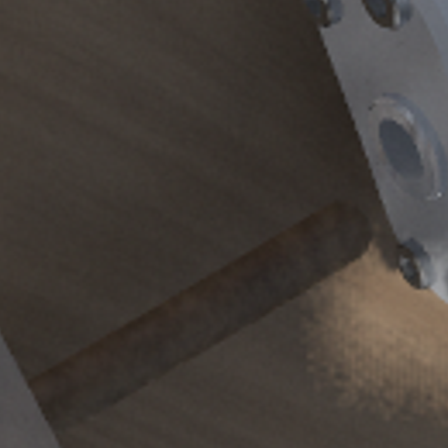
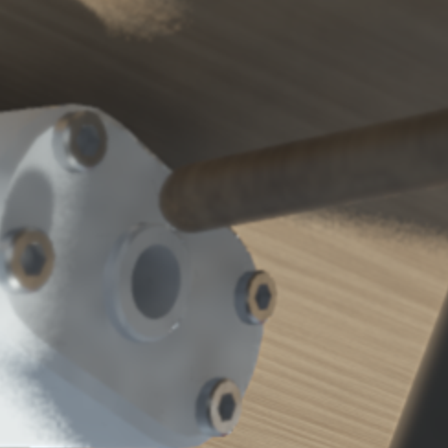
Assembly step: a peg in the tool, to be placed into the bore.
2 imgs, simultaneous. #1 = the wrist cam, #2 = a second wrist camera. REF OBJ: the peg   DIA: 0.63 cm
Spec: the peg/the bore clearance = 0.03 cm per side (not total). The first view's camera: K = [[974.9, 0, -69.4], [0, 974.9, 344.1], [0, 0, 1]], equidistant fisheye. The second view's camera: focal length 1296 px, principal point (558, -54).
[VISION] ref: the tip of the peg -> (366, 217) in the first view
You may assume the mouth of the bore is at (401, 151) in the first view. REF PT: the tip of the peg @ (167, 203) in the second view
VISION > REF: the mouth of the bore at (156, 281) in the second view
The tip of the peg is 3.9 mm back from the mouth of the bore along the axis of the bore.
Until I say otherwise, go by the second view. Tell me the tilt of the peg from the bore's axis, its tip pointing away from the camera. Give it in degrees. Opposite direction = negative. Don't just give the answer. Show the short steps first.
If it were straight, the peg would be seen about 50° from end-on
It's seen about 49° from end-on
Its tail end leans 50 - 49 = 1° nearer to the camera, so its tip points further from the camera
Final answer: 1
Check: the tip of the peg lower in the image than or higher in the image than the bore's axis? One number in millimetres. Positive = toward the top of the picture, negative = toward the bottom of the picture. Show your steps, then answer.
Tip at (167, 203), bore at (156, 281)
Gap along the axis ≈ 3.9 mm
Pushed straight in, it lands at (135, 206)
Its miss has a component of 76.8 px toward the top of the picture
Scale that way ≈ 10.86 px/mm
Offset = 76.8 / 10.86 = 7.1 mm
Final answer: 7.1
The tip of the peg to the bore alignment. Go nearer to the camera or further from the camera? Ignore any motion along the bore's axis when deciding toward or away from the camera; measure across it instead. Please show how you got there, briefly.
The second view: tip at (167, 203), bore at (156, 281)
The first view: tip at (366, 217), bore at (401, 151)
Let g be the gap along the axis, d the offset away from the second view's camera, and s the offset downward in the second view
s ≈ -7.1 mm
In the second view it looks 0.8 mm out along the axis: 0.76 g + 0.65 d + 0.02 s = 0.8
In the first view it looks 4.1 mm across the axis (down is positive): -0.99 d - 0.16 s = 4.1
Solving: g = 3.8 mm, d = -3.0 mm
Final answer: Further
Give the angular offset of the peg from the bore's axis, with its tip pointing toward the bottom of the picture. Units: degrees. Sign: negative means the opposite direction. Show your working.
Tip at (167, 203)
20 mm back along its center line: (348, 166)
If it were straight, that would be at (352, 189)
The difference has a component of 22.6 px toward the top of the picture
At about 11.68 px/mm, that's 22.6 / 11.68 = 1.9 mm
Its tail end leans asin(1.9 / 20) = 5° that way, so its tip points toward the bottom of the picture
Final answer: 5
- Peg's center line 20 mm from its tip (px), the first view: (200, 317)
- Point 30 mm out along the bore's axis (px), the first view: (133, 298)
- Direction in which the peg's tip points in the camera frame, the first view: [0.85, -0.50, -0.15]
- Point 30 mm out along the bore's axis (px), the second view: (434, 268)
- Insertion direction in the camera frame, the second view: [-0.91, 0.14, 0.38]
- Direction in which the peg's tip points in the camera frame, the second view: [-0.90, 0.23, 0.38]
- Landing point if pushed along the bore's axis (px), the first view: (395, 200)
